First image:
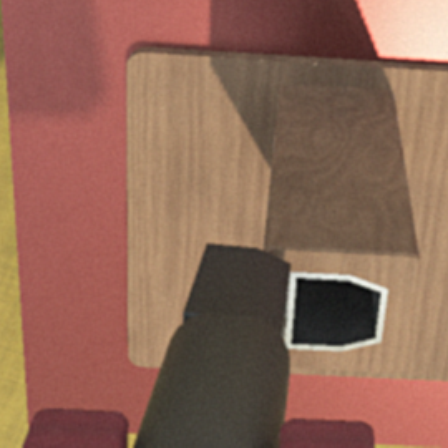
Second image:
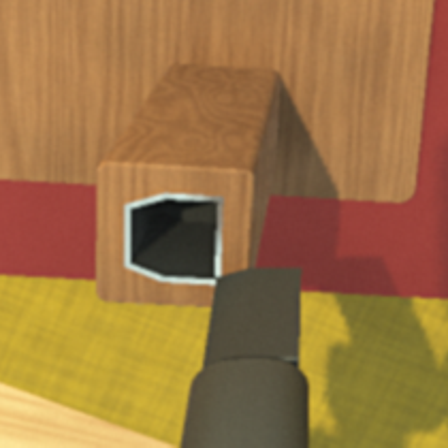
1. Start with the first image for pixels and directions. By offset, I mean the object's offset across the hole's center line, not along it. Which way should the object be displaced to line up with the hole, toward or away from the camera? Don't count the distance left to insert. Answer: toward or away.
away
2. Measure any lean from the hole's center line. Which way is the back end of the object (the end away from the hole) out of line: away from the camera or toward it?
Toward it
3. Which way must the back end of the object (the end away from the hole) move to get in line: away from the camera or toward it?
Away from the camera
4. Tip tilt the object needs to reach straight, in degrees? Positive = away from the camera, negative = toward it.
-12°
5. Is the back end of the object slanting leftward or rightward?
It slants leftward.
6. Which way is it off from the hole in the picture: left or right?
Left
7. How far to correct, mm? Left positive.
-14 mm
